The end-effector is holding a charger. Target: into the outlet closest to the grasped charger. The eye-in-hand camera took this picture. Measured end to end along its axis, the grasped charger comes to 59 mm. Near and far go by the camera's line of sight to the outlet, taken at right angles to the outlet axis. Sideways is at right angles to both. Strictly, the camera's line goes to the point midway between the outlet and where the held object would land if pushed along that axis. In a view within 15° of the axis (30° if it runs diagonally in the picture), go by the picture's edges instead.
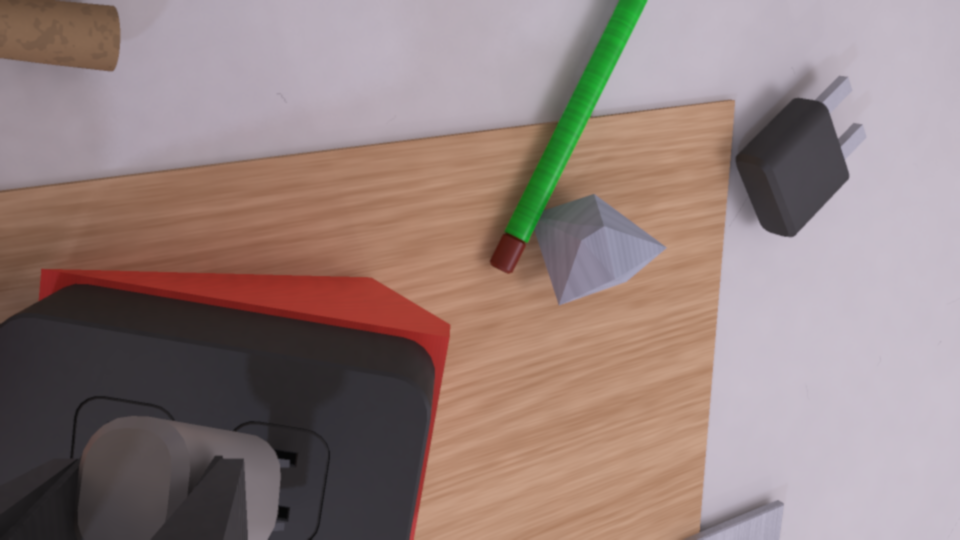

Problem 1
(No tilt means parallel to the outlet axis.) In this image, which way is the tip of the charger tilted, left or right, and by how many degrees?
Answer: Right, 20 degrees

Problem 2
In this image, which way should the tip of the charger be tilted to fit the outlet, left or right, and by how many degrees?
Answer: Left, 20 degrees

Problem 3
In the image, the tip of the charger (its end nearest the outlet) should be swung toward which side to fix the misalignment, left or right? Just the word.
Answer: left

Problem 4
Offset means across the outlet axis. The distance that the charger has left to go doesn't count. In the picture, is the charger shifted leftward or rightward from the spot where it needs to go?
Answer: It's shifted rightward.

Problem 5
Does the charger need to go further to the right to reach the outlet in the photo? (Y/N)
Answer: N

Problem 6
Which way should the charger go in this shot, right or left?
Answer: It should go left.

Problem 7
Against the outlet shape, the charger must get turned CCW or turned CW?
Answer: CW

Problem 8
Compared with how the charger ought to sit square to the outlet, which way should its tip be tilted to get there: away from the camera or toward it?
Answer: Toward it
